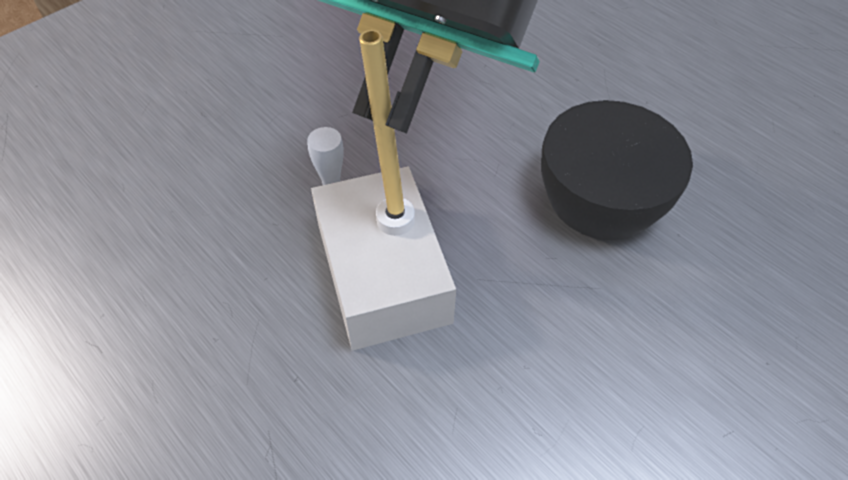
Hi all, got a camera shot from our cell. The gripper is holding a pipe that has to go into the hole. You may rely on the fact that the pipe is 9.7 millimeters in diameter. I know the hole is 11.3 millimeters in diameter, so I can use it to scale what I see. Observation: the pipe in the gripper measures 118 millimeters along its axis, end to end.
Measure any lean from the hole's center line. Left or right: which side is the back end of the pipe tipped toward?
Left
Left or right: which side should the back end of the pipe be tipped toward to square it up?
Right
